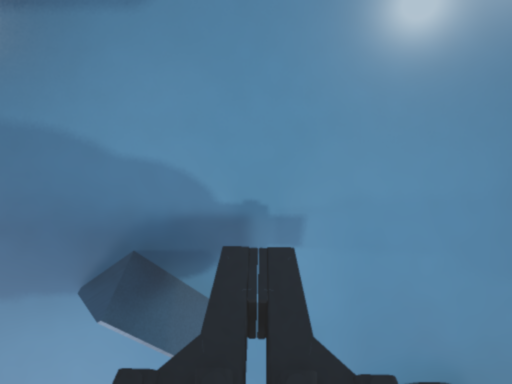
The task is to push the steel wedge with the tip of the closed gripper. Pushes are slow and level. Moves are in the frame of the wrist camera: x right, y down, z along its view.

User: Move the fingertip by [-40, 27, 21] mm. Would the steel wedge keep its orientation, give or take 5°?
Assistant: Yes

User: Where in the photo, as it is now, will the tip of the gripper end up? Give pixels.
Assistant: [149, 324]

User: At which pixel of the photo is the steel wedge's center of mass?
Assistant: [149, 311]

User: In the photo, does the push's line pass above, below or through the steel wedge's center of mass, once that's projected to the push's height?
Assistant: Through it

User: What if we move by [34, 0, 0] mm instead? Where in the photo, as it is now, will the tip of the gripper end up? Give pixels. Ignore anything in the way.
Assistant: [370, 267]

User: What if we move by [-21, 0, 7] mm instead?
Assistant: [194, 262]
